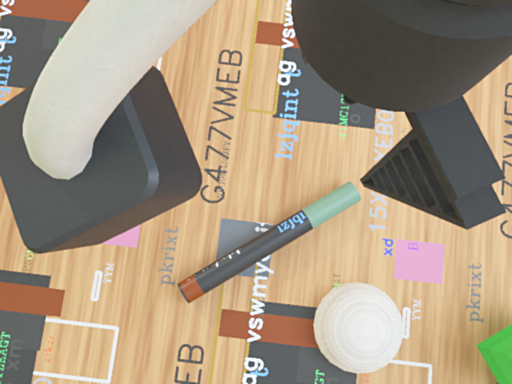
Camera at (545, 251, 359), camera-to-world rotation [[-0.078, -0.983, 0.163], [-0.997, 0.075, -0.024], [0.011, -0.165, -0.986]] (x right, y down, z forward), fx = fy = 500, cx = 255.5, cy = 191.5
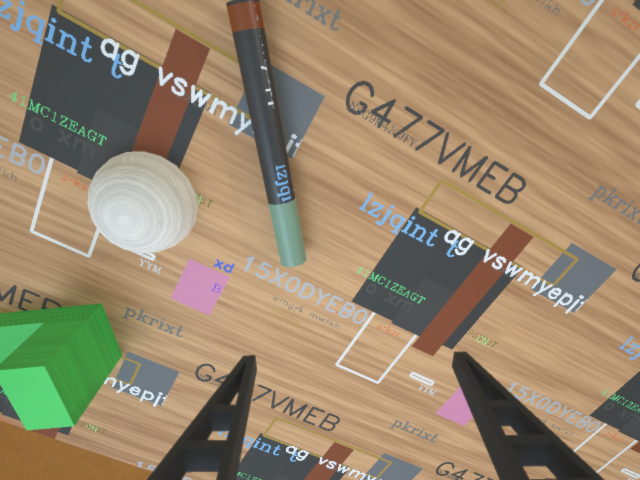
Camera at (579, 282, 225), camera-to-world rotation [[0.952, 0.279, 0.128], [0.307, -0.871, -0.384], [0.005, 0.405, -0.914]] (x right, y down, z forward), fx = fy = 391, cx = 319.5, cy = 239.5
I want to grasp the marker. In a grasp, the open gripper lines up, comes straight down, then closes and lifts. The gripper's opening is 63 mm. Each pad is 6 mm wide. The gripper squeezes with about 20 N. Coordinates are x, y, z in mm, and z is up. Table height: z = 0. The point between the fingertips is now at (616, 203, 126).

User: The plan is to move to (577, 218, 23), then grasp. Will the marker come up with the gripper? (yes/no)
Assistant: no

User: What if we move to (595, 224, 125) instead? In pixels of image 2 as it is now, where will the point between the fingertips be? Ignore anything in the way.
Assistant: (309, 288)

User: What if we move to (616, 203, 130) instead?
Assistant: (355, 369)
